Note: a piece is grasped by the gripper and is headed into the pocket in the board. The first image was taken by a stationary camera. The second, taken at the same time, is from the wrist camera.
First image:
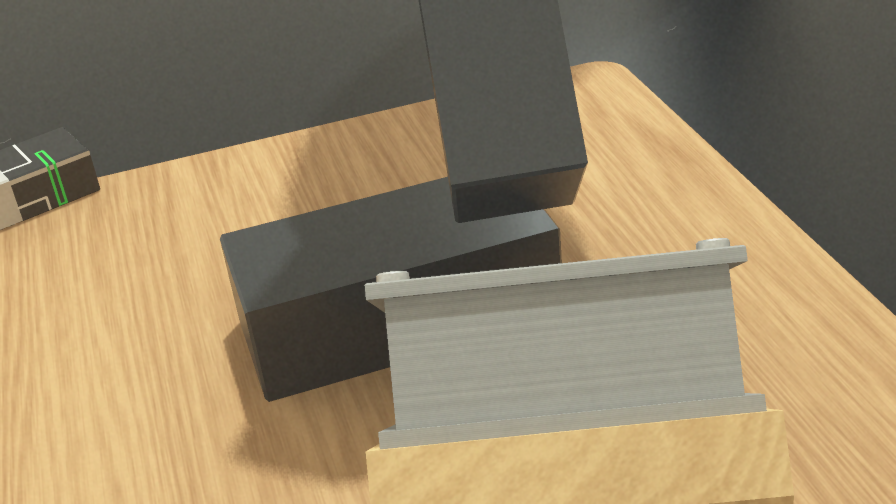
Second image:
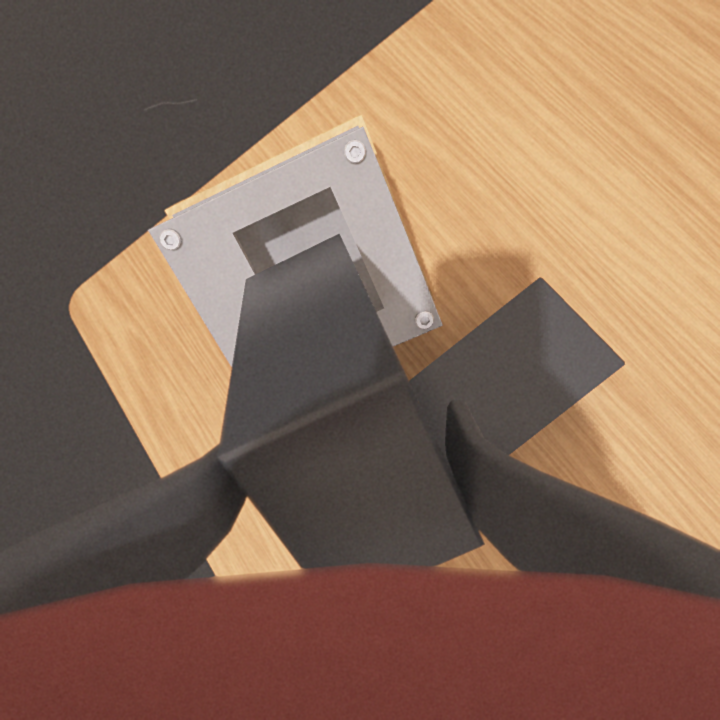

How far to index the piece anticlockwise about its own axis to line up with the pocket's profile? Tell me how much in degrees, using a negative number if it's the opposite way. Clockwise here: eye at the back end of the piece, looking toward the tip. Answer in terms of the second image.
-0.7
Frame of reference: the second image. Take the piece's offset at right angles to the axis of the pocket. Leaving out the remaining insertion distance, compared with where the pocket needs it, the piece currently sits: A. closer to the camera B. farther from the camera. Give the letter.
B
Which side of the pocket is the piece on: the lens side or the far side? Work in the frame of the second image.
the far side
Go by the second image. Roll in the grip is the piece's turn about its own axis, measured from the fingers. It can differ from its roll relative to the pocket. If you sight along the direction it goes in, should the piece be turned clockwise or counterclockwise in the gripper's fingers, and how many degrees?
Clockwise, 24.2 degrees
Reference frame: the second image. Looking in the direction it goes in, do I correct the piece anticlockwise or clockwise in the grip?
clockwise
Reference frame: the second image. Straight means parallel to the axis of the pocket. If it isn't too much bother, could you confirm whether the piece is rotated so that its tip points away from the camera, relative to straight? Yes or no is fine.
No
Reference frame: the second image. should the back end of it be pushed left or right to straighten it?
left
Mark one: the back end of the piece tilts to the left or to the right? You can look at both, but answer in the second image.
right
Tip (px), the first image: [517, 197]
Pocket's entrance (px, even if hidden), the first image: [529, 280]
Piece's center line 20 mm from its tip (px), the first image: [503, 117]
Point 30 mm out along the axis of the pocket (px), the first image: [516, 152]
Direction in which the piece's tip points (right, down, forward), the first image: [0.16, 0.97, -0.18]
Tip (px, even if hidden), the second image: [322, 312]
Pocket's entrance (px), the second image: [311, 272]
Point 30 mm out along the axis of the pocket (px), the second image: [308, 298]
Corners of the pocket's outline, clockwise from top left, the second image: [232, 232], [330, 186], [384, 308], [294, 347]
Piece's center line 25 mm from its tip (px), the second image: [329, 345]
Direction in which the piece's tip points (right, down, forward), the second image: [-0.14, -0.44, 0.88]
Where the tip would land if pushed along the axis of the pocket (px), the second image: [322, 292]
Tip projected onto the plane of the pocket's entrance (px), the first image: [526, 283]
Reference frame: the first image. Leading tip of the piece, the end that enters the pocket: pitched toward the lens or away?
Toward the lens
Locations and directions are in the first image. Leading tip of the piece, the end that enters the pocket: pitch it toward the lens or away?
Away
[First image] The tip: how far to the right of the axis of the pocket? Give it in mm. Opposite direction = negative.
-0.8
